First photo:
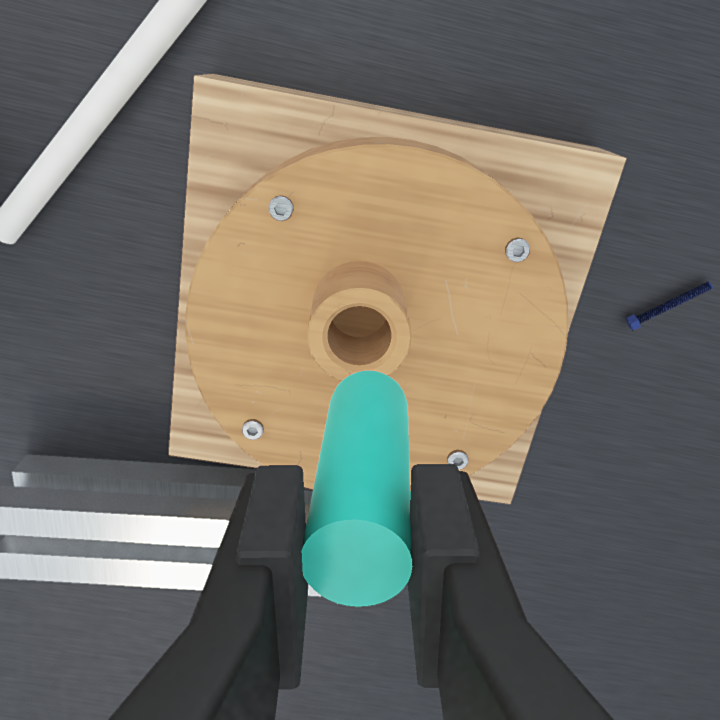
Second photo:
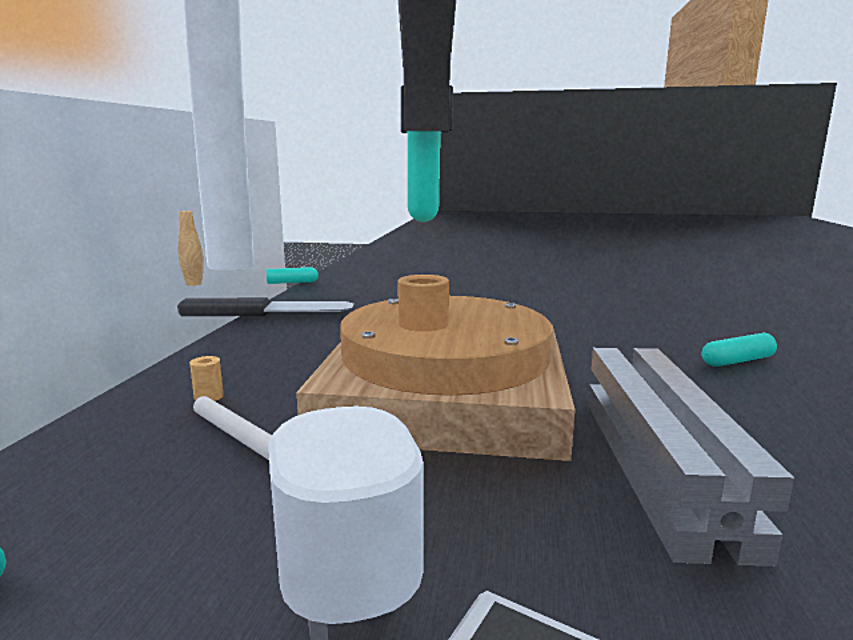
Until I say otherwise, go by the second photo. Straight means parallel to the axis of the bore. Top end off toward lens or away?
toward
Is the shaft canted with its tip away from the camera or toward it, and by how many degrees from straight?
Tip away from the camera, 3°
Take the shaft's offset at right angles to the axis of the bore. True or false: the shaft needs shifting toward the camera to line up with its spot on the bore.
True
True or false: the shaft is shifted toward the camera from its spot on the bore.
False
